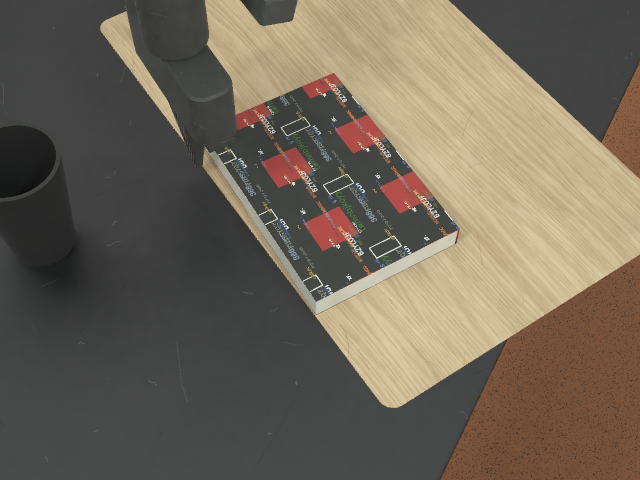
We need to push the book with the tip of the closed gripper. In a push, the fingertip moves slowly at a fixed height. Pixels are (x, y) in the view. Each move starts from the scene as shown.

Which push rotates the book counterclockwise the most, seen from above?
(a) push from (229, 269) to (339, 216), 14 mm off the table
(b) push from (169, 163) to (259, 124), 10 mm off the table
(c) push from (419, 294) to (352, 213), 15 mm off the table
(a)

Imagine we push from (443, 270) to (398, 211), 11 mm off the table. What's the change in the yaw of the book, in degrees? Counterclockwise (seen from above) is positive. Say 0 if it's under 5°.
9

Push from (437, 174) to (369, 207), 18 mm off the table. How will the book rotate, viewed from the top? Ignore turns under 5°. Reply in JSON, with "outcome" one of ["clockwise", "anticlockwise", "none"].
{"outcome": "clockwise"}

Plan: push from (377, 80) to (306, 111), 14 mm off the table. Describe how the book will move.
It slides, and turns counterclockwise by about 15° (seen from above).

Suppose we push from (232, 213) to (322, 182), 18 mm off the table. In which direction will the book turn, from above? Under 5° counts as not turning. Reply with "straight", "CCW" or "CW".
straight

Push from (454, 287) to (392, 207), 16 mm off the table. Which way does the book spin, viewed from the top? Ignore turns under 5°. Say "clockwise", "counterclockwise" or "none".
counterclockwise

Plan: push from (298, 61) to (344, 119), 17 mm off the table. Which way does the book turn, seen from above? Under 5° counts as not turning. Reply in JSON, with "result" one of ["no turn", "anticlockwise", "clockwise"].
{"result": "clockwise"}

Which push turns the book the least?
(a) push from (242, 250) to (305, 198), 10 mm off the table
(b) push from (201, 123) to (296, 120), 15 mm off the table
(a)

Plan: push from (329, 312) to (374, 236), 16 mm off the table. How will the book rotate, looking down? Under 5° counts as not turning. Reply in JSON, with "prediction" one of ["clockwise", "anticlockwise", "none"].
{"prediction": "anticlockwise"}

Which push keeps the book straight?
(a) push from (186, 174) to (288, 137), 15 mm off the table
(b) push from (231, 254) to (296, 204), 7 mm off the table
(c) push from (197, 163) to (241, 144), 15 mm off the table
(b)
